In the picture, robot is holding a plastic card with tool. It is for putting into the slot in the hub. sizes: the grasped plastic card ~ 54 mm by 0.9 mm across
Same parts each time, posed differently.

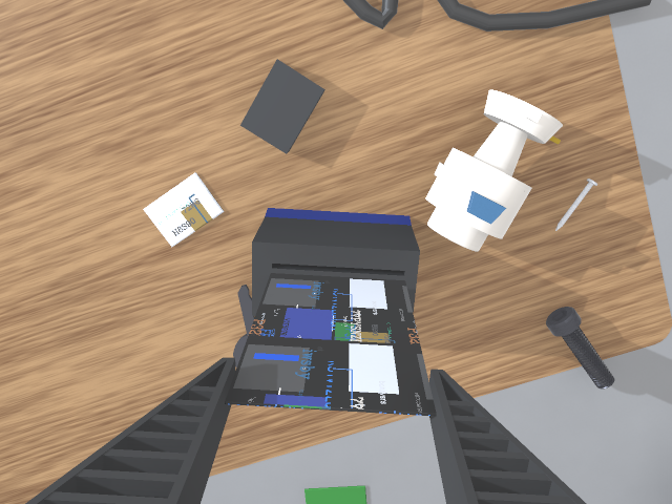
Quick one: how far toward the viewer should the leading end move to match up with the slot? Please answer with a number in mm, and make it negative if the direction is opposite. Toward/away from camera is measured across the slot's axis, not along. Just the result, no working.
0
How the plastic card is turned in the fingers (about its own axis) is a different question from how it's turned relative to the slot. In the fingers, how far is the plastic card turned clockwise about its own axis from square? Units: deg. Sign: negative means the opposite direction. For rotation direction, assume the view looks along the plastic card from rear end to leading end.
0

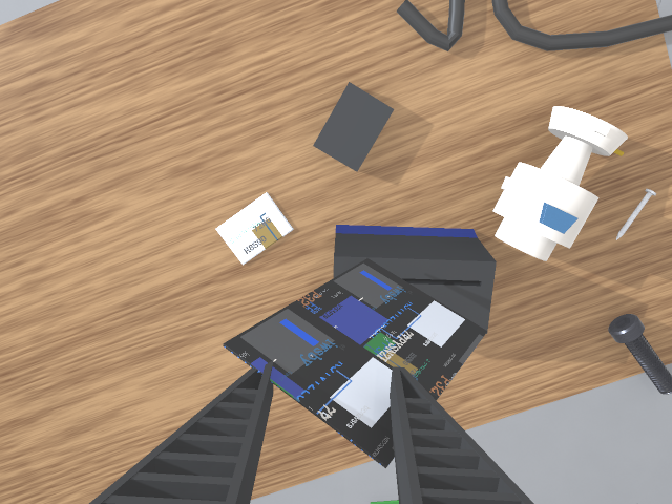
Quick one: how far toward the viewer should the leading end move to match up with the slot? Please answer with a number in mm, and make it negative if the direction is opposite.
-4
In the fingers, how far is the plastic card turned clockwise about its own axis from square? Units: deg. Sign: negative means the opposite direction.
18

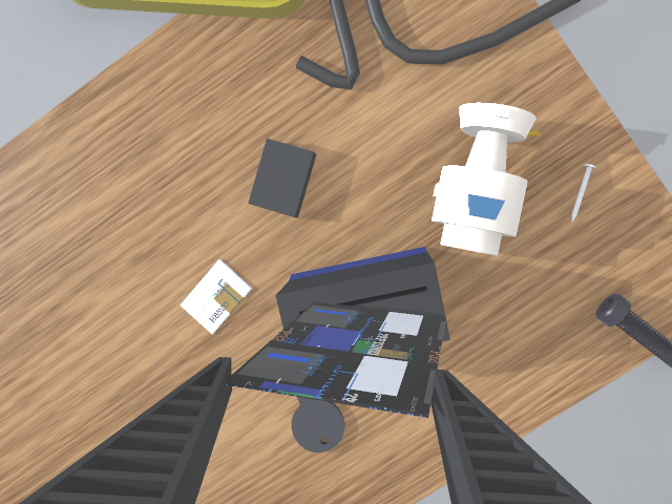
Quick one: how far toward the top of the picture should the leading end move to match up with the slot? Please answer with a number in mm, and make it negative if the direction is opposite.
1
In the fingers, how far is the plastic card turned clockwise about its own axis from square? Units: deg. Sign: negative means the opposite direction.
0

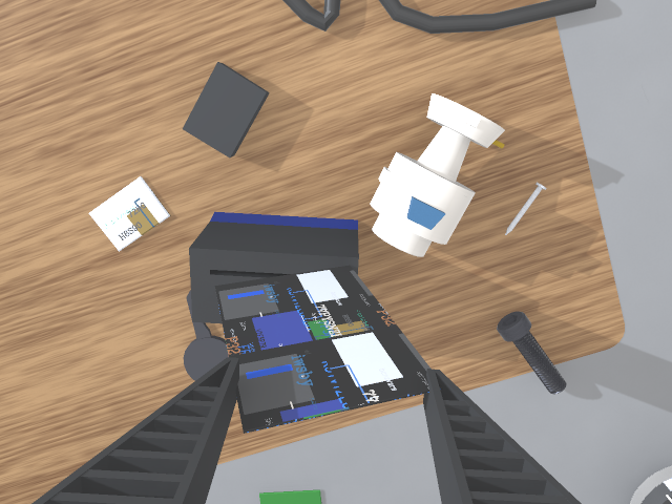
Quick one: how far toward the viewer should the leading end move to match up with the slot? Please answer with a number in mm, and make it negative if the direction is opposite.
-5
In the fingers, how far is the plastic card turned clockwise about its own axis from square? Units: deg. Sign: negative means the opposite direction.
-5

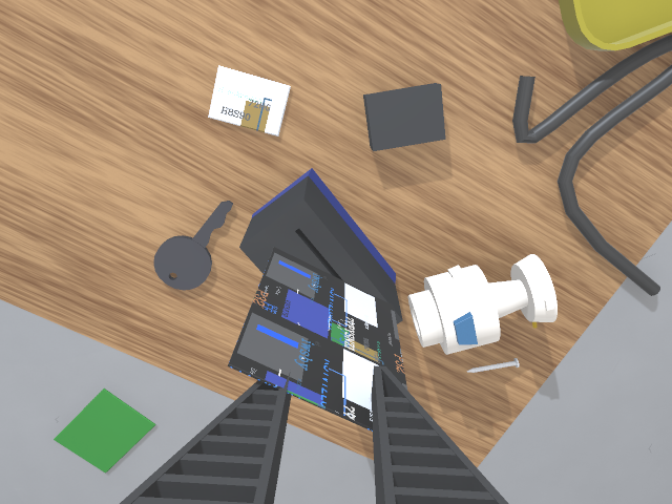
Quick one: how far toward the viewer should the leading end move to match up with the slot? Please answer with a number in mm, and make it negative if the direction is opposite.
-5
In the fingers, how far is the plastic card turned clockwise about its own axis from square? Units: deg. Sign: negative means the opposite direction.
25

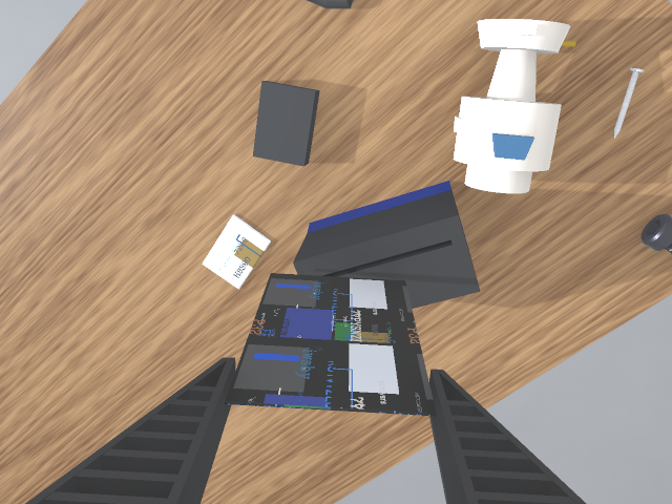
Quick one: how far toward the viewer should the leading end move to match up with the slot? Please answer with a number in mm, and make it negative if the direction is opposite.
9
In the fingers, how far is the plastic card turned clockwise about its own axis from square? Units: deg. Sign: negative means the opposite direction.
0

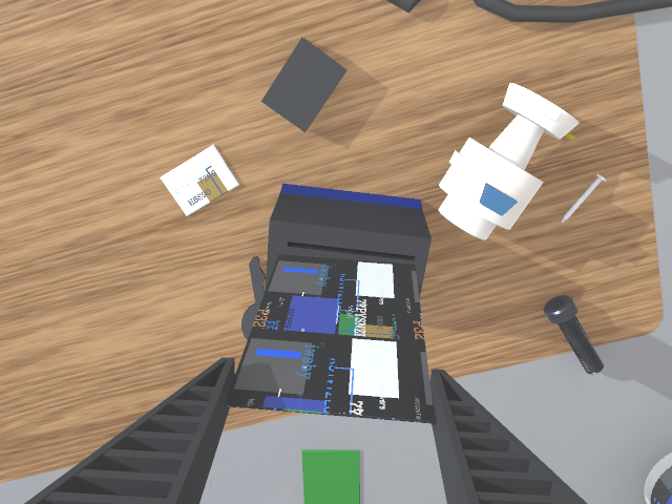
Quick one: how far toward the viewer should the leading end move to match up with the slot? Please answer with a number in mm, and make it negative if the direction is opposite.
-5
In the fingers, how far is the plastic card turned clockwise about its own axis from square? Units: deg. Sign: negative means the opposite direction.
0
